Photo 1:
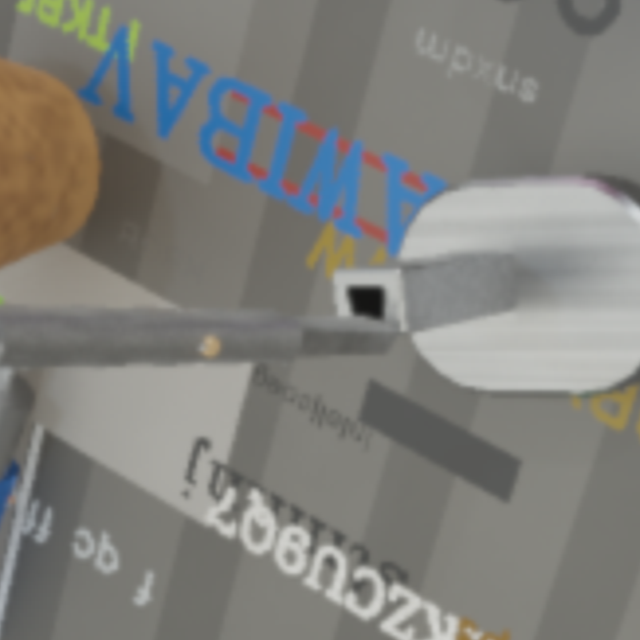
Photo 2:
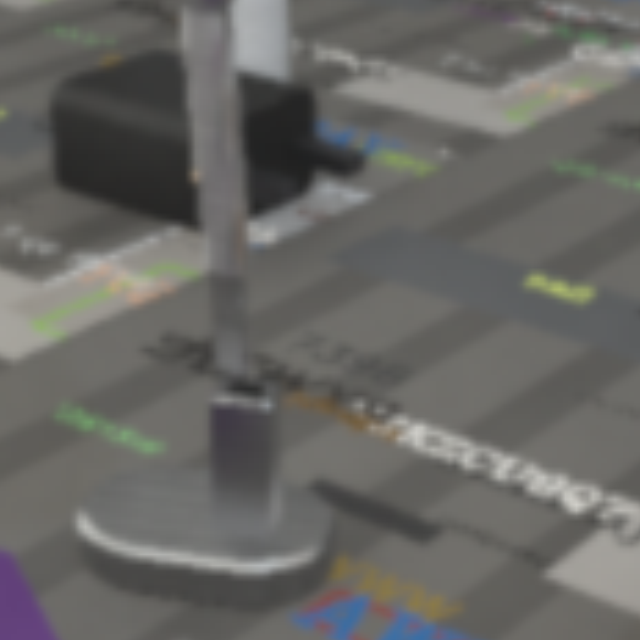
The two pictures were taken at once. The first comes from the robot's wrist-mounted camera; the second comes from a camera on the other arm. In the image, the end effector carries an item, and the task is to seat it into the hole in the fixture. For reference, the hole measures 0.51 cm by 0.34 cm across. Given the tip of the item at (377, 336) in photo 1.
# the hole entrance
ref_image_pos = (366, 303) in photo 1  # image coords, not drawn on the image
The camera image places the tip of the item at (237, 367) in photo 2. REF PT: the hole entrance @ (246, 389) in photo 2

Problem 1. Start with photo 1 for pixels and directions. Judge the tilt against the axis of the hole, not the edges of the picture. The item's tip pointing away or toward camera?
away
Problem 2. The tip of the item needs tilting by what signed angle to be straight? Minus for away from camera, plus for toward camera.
+4°
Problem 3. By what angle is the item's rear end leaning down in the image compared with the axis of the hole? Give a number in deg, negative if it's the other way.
-8
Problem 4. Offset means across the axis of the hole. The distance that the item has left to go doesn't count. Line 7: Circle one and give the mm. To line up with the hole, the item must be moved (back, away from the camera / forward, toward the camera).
Back, away from the camera, 1.6 mm
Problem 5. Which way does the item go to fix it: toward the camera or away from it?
Away from the camera, 1.6 mm.
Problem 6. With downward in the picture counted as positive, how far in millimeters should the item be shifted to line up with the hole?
-3.6 mm
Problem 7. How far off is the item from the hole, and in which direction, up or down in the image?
3.6 mm down
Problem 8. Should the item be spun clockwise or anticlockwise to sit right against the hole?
anticlockwise
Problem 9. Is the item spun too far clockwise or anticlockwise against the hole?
clockwise
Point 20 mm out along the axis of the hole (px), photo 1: (222, 330)
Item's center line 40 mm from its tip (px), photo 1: (59, 336)
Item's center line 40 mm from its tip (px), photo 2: (211, 74)
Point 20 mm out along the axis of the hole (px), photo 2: (247, 243)
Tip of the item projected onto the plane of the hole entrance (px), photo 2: (237, 377)
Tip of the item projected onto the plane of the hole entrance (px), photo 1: (386, 334)
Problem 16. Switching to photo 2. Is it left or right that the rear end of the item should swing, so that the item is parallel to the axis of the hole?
Right
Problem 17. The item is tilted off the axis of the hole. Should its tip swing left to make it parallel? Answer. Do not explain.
Yes
